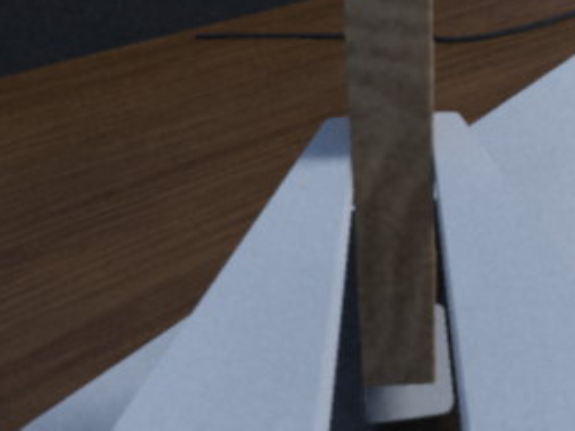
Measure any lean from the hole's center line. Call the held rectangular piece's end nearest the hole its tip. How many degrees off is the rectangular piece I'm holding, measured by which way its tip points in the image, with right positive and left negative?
-6.4°

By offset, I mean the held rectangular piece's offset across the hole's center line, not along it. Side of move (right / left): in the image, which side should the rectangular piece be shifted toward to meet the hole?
Right

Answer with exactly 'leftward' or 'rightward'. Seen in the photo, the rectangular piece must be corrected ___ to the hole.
rightward
